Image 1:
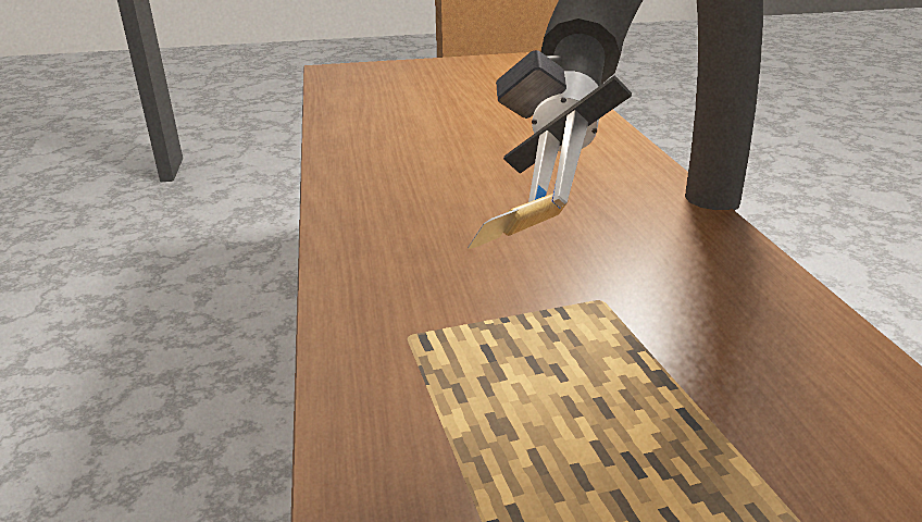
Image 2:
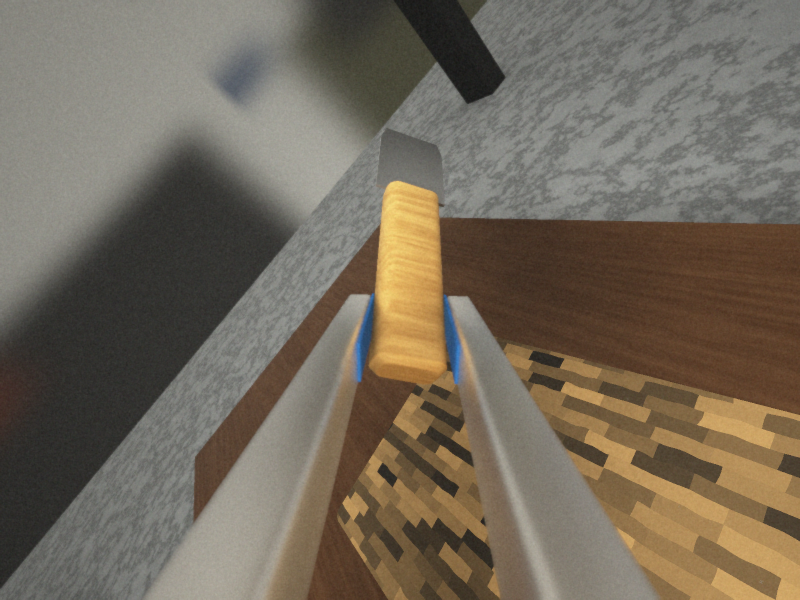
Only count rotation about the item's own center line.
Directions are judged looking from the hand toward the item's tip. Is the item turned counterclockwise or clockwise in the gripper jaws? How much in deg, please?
clockwise, 20 deg

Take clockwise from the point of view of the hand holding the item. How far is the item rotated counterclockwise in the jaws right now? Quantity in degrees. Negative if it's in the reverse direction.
-20
